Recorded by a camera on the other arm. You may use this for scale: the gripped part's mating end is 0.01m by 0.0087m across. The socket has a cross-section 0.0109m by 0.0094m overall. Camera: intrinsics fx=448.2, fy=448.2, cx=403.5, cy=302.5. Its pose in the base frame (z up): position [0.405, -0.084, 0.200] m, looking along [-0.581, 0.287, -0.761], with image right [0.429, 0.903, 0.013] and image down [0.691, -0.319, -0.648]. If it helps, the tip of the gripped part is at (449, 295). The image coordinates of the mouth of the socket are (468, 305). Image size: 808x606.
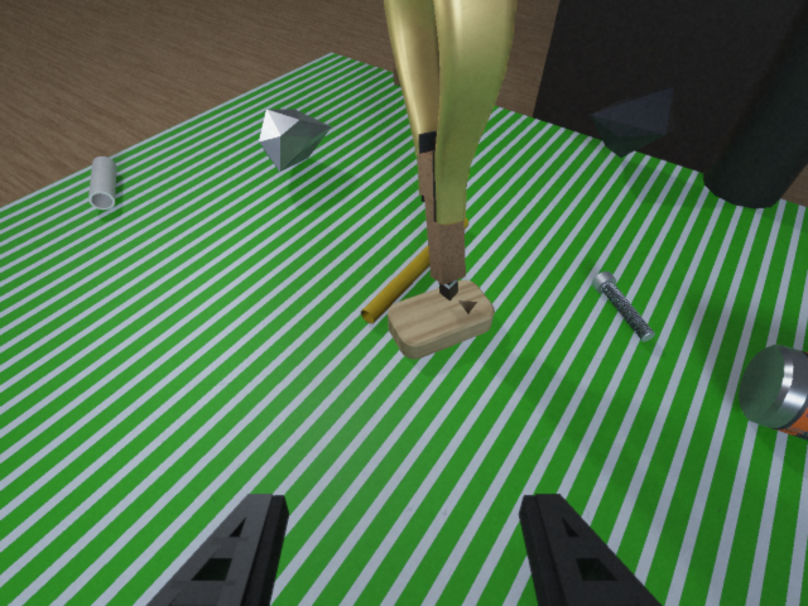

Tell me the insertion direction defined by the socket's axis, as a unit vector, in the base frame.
[0.00, 0.00, -1.00]
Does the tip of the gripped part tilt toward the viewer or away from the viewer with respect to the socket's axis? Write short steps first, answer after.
If it were straight, the gripped part would be seen about 42° from end-on
It's seen about 58° from end-on
Its back end leans 58 - 42 = 16° away from the viewer, so its tip points toward the viewer
Answer: toward
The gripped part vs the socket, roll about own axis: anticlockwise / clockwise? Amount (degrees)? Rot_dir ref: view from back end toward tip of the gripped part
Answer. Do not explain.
4° anticlockwise
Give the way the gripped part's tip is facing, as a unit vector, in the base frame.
[0.32, -0.02, -0.95]
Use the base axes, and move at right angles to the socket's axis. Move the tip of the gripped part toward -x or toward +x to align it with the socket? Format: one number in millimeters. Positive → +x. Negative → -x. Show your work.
Move to the right ≈ 10.7 mm, along [0.60, 0.80, 0.00]
Move away from the viewer ≈ 2.2 mm, along [-0.80, 0.60, 0.00]
x: 10.7 × 0.6 + 2.2 × -0.8 = 4.7 mm
Answer: 4.7
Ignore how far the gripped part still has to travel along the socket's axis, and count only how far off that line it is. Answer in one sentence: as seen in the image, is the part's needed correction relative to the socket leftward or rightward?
Its needed correction is rightward.
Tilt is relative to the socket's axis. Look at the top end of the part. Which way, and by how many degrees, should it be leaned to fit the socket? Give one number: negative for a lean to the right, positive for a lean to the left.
-10°
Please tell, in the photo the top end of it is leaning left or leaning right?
left
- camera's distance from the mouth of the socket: 24.7 cm
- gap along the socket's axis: 7.6 mm
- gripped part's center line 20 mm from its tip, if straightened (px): (452, 269)
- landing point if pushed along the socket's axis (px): (448, 305)
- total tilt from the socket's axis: 19°
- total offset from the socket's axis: 10.9 mm
